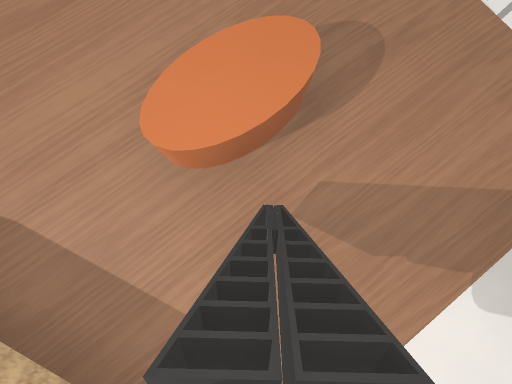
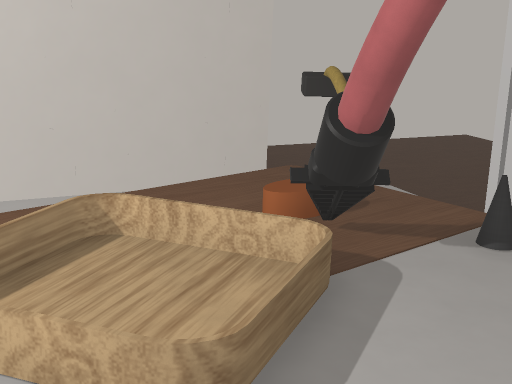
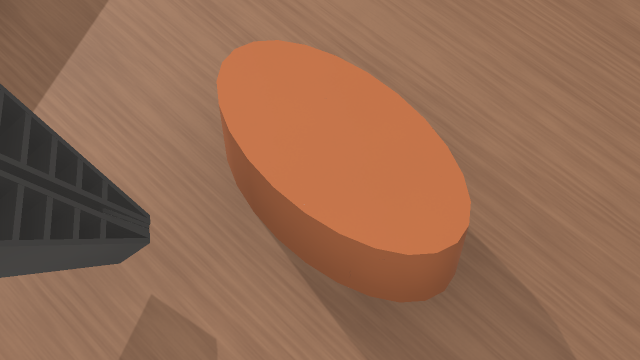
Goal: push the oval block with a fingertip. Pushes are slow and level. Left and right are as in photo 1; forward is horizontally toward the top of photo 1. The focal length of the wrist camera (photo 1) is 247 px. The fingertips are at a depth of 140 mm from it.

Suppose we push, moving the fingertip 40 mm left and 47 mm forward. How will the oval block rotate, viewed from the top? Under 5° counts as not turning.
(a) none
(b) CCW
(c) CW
c

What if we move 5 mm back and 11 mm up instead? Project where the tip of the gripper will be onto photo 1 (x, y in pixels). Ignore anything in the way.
[273, 225]
